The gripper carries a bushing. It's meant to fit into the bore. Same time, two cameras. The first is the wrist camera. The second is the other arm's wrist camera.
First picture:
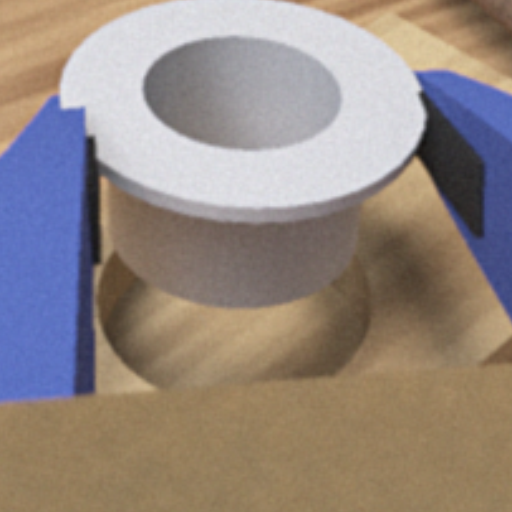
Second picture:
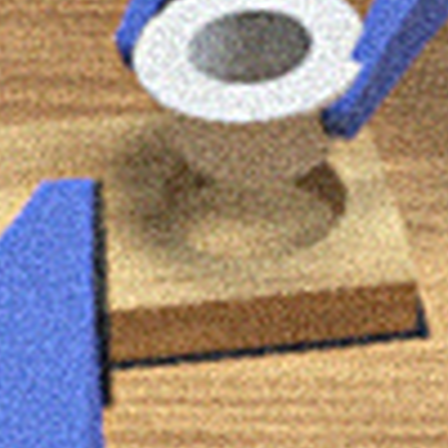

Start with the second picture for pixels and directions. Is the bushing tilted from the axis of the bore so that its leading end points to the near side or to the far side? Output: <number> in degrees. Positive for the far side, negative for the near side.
2

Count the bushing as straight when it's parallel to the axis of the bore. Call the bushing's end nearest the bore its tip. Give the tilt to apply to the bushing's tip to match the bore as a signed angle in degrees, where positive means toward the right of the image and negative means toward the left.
-5°

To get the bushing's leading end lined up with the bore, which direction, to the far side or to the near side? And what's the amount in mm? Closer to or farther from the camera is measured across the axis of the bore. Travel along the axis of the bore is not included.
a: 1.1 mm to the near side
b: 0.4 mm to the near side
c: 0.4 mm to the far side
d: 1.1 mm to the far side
a

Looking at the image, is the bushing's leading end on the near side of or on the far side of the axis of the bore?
Far side
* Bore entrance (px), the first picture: (233, 293)
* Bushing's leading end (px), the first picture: (232, 219)
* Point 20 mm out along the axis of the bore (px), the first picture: (234, 181)
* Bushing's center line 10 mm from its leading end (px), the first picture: (237, 154)
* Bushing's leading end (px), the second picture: (259, 129)
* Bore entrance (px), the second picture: (253, 195)
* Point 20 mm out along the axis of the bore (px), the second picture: (253, 111)
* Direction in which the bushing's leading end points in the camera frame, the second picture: [0.11, 0.76, 0.64]
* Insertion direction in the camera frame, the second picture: [0.02, 0.79, 0.62]
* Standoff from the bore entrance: 15.0 mm
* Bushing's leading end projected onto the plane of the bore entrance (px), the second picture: (258, 192)
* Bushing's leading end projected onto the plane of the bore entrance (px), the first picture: (231, 302)
